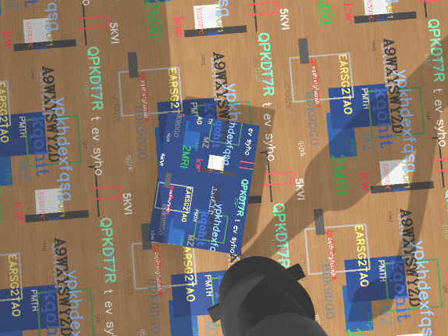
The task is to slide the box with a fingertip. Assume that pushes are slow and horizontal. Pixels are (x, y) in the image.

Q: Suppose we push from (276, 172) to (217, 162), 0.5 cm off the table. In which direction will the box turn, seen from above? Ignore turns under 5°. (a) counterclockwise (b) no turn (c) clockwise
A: a
